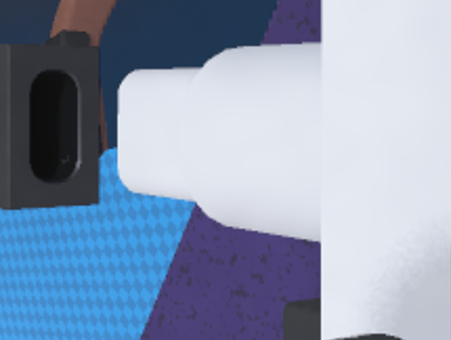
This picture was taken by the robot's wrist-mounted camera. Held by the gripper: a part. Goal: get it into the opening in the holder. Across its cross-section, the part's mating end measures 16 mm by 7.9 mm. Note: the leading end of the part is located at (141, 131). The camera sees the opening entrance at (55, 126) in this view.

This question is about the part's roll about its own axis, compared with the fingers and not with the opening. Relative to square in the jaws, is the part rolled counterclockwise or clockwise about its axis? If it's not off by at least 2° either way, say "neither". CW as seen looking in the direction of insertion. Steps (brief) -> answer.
Across its leading end, its midline runs from (141, 189) to (142, 72)
Square in the fingers, that would run from (141, 189) to (142, 72)
So it's rolled about 0°
=> neither

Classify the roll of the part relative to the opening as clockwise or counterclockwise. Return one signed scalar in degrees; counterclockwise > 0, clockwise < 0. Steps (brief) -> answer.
Across its leading end, its midline runs from (141, 189) to (142, 72)
Matched to the opening, that would run from (141, 189) to (142, 72)
So it's rolled about 0°
=> 0

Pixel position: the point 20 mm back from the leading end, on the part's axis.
(241, 137)

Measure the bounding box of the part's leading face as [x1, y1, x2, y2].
[117, 72, 165, 189]

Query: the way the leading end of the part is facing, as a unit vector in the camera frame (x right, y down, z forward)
[-0.52, 0.00, 0.86]

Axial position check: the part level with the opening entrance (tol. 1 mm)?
No

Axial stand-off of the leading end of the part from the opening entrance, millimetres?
22.4 mm

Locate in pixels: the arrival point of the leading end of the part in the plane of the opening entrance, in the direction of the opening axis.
(55, 126)
